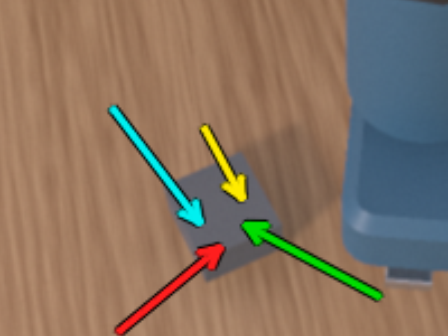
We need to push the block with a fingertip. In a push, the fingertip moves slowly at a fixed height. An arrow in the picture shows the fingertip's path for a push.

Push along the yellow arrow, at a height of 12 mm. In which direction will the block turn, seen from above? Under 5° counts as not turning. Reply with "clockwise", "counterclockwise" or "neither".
clockwise
